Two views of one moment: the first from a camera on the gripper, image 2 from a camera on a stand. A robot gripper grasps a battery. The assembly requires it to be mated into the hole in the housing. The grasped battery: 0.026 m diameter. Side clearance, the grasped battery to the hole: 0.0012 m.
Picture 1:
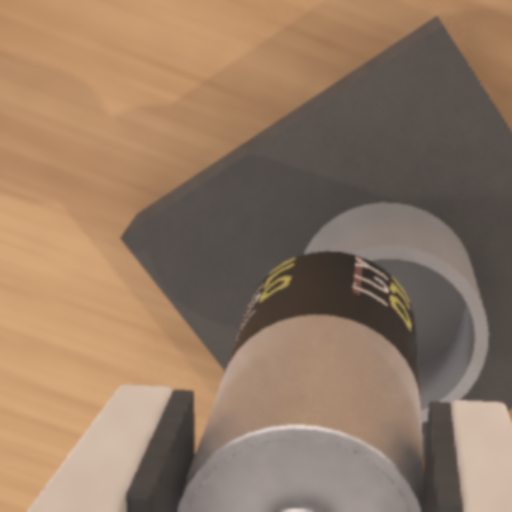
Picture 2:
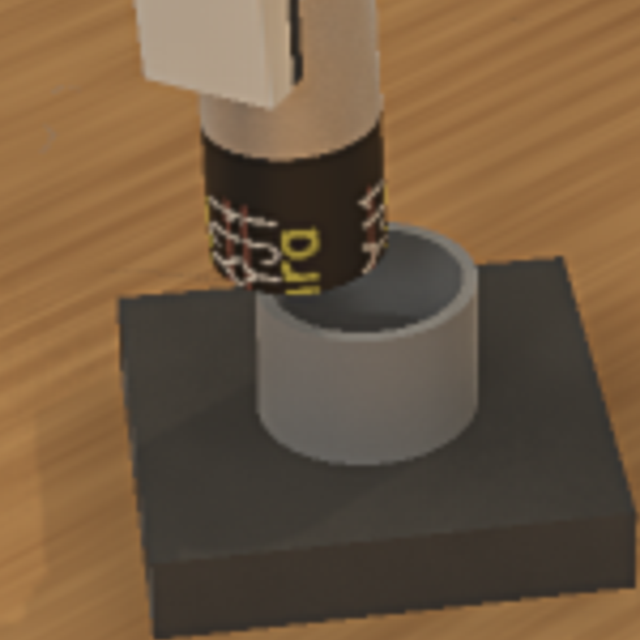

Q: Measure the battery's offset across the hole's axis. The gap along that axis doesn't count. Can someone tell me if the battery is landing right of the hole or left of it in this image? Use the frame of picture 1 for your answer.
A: It's landing left of it.

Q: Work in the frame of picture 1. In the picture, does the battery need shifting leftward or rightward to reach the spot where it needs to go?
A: It needs shifting rightward.

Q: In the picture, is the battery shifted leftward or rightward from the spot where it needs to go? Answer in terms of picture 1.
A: It's shifted leftward.

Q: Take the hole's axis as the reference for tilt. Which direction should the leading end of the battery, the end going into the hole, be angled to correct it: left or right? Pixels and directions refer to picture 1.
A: left

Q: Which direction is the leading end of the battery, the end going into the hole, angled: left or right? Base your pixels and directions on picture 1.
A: right

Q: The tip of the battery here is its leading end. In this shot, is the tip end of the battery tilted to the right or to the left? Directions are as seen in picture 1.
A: It's tilted to the right.

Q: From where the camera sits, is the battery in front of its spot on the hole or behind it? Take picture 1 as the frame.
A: in front

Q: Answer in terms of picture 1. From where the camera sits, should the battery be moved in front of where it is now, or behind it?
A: behind
